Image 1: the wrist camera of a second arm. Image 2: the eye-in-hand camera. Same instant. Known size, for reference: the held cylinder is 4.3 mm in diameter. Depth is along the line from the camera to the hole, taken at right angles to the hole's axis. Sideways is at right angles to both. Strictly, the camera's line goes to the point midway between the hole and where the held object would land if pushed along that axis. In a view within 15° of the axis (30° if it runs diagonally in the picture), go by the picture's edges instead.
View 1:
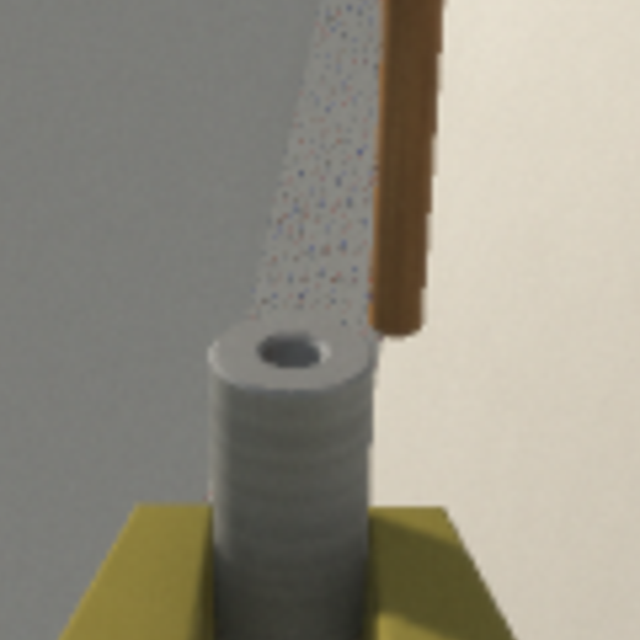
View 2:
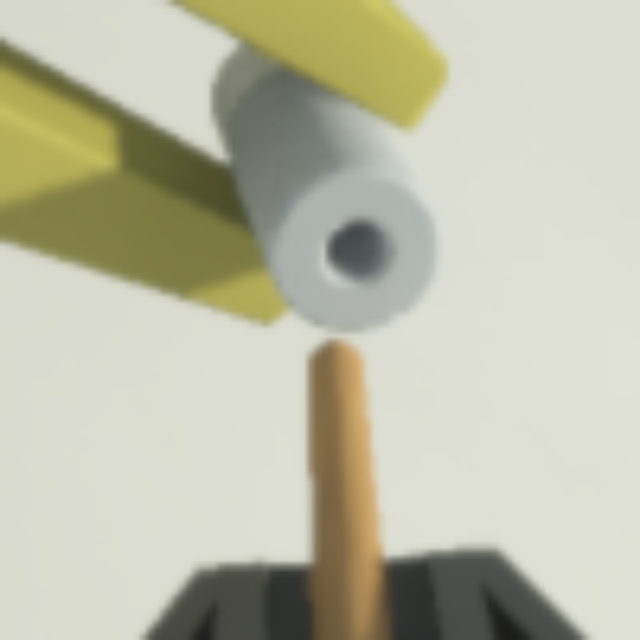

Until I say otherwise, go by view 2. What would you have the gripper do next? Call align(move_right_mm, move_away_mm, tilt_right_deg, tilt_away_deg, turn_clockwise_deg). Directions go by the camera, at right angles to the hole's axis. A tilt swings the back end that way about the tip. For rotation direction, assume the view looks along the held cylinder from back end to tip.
align(4.8, -7.2, 6, 8, 0)
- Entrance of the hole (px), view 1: [292, 350]
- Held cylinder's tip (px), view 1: [395, 325]
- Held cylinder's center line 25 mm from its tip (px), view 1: [411, 43]
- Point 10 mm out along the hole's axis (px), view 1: [293, 232]
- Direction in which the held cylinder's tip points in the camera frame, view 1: [0.00, 0.86, 0.51]
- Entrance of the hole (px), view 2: [357, 253]
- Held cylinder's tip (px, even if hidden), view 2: [334, 365]
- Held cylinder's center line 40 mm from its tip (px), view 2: [349, 589]
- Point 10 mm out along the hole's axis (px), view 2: [383, 306]
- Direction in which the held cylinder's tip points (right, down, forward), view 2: [-0.01, -0.25, 0.97]
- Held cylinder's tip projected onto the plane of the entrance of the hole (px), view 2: [334, 363]
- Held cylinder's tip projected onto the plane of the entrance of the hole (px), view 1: [395, 330]
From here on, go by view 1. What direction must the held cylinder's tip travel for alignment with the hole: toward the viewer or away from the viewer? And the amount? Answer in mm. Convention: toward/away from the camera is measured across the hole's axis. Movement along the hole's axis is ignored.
Toward, 3.6 mm
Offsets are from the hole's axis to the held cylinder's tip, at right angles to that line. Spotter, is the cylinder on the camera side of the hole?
No
